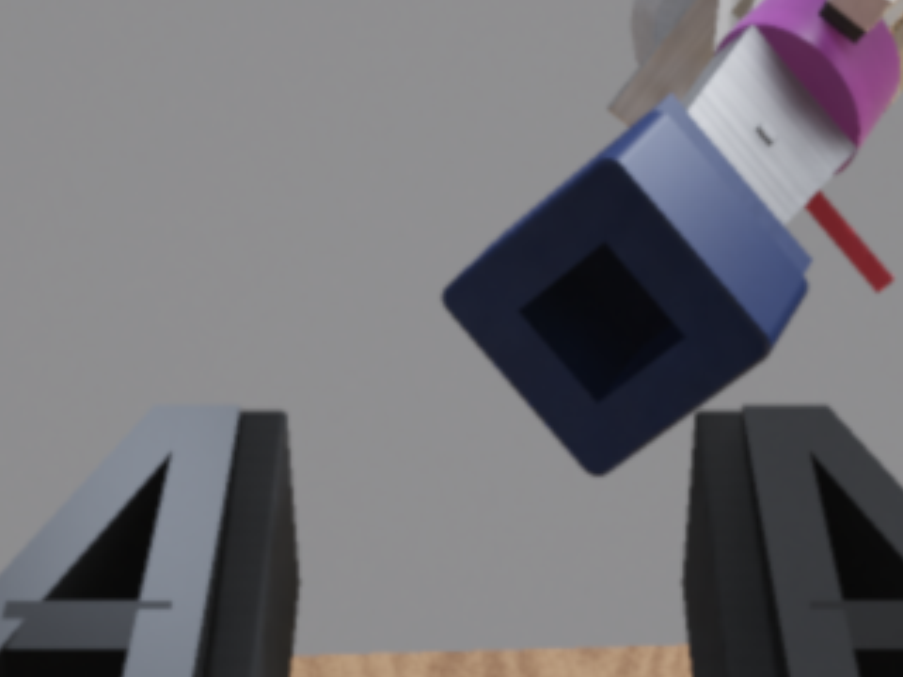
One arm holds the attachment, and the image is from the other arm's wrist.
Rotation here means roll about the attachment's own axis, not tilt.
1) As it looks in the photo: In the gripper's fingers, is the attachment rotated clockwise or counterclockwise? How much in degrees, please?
11° clockwise
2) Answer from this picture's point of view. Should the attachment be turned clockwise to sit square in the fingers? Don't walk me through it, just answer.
no
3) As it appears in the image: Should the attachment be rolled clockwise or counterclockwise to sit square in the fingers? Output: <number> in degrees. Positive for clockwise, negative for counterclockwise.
-11
